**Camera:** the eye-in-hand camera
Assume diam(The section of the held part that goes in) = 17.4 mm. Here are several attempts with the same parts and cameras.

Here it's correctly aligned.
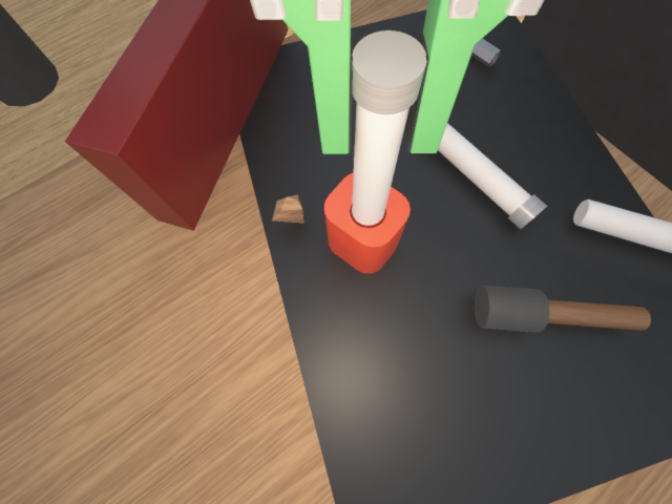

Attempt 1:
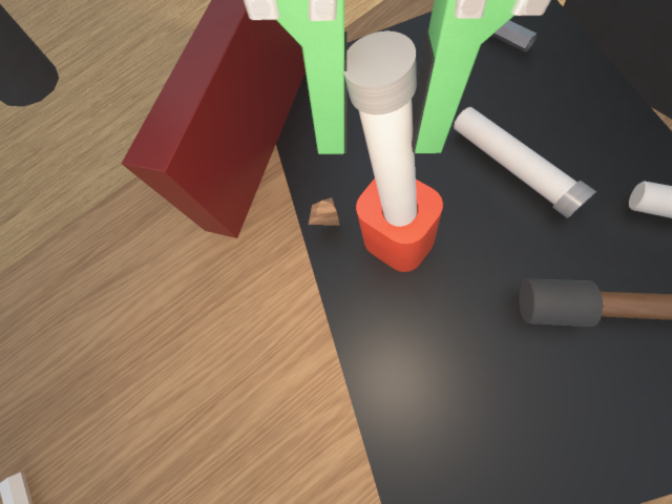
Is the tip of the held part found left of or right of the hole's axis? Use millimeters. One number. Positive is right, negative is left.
0.3

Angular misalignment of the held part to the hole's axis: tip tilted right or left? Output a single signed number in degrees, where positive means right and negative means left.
4.0
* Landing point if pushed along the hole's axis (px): (400, 213)
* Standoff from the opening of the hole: 2.1 mm

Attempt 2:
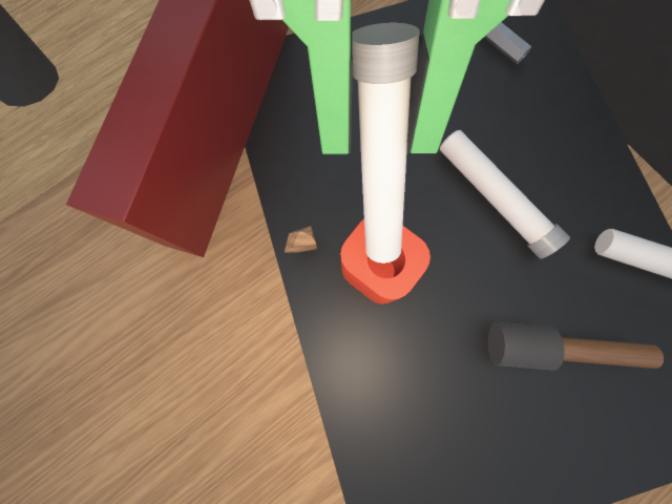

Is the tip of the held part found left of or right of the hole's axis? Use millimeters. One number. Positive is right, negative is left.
-2.3

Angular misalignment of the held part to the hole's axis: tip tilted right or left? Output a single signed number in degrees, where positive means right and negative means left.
4.3
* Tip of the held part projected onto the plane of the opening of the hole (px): (381, 253)

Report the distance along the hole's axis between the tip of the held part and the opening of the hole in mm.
Unclear from nearly end-on: roughly 0 to 14 mm. A look from the side would settle it.

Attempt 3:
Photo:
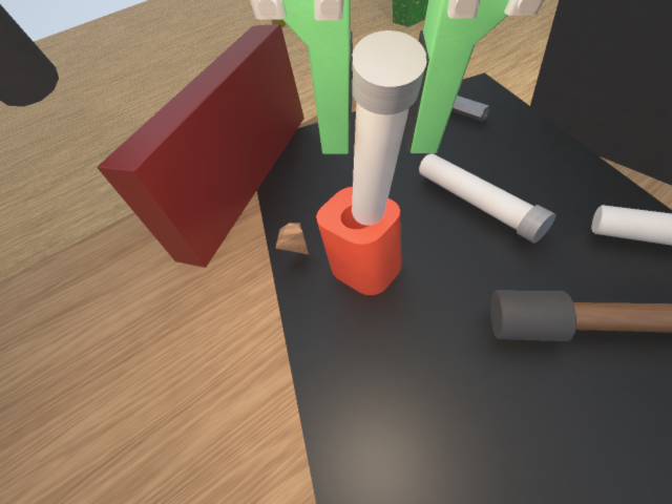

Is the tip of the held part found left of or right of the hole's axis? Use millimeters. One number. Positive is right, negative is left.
5.5

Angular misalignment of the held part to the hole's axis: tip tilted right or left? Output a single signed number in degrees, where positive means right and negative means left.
-6.4
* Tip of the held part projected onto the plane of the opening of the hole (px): (368, 216)
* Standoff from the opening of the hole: 3.5 mm

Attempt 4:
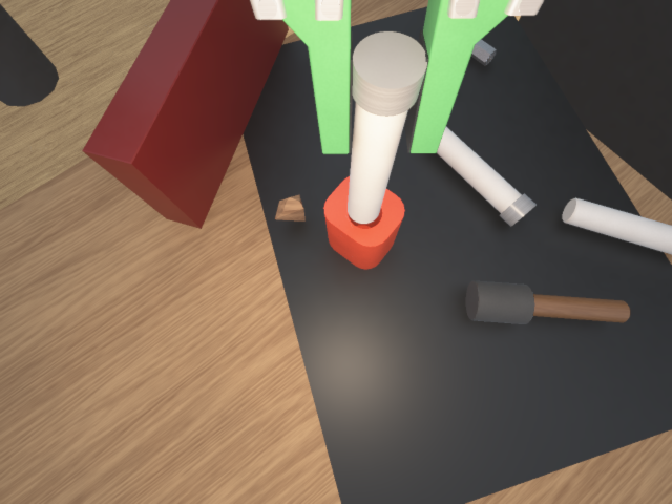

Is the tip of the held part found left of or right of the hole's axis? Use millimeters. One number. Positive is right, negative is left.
-1.1

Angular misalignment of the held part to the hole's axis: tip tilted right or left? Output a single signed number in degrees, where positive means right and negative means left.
-1.8
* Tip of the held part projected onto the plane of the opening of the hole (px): (362, 218)
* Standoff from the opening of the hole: 11.7 mm

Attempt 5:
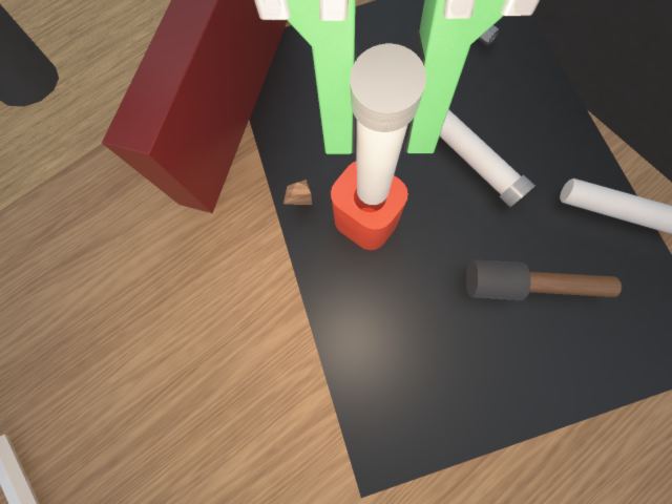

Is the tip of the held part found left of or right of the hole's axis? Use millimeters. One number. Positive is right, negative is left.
1.0

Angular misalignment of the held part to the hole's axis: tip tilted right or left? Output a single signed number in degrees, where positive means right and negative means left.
0.2
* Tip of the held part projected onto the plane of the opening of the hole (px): (370, 203)
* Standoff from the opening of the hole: 19.3 mm
